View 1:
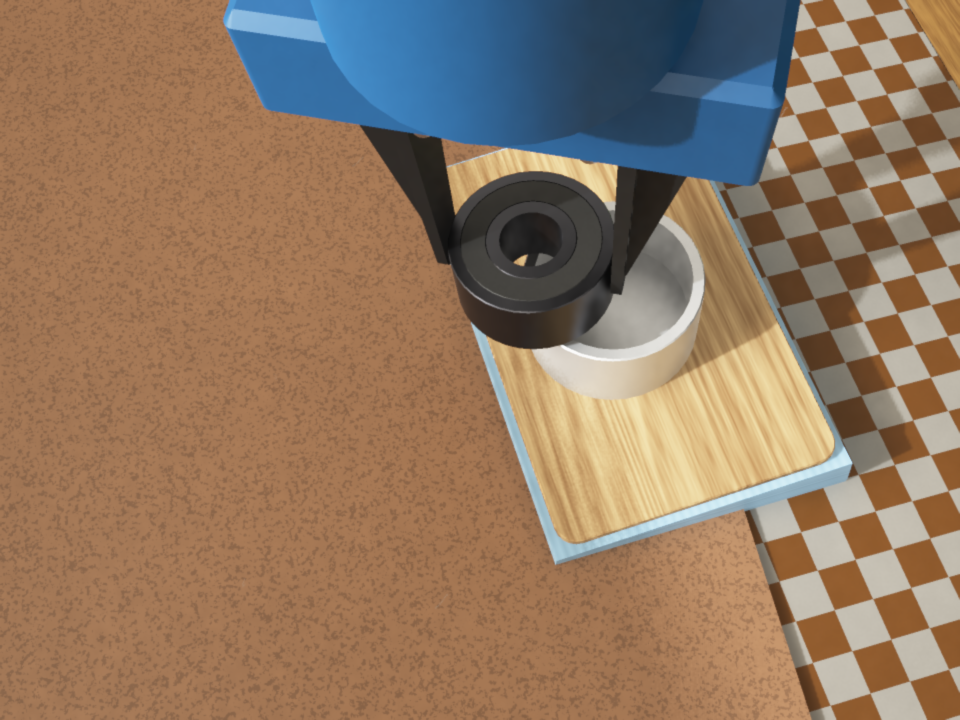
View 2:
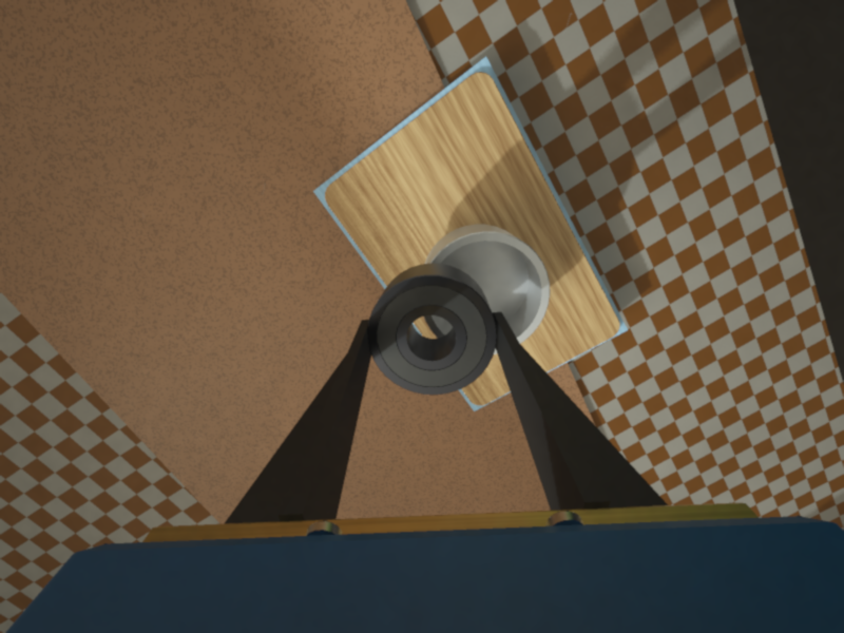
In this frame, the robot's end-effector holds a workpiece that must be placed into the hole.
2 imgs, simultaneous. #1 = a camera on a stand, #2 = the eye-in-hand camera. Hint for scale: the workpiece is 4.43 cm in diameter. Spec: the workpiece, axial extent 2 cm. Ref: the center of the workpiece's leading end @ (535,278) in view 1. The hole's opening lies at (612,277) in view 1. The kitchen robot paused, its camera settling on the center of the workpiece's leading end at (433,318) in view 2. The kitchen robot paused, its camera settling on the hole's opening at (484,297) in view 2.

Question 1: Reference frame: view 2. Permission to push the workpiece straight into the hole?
Not yet. Move the workpiece 21 mm right and 3 mm closer to the camera. Then slide it straight in.
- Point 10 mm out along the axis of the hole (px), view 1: (613,259)
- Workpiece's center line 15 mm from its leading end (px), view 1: (532,250)
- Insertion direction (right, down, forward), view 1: [0.08, 0.42, 0.90]
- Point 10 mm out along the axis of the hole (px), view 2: (488,305)
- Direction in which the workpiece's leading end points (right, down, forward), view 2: [0.06, -0.33, 0.94]
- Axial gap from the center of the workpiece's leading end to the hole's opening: 4 mm
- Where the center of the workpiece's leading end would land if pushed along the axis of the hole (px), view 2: (433,315)
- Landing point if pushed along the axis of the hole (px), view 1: (536,285)
